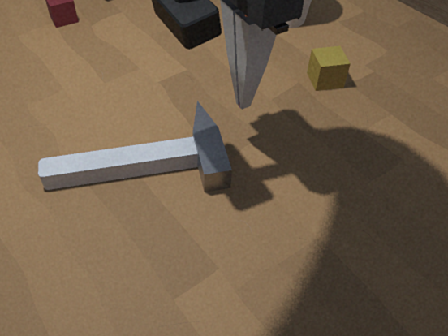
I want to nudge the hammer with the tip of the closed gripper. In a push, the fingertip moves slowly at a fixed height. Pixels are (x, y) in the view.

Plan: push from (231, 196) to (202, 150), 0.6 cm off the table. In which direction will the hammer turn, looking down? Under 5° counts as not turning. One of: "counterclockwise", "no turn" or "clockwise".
counterclockwise
